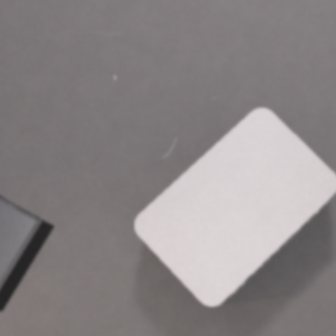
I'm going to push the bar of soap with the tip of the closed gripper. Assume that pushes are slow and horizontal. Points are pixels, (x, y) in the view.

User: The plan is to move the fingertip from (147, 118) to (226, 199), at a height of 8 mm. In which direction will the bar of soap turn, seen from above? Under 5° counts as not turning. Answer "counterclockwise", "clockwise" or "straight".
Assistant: straight
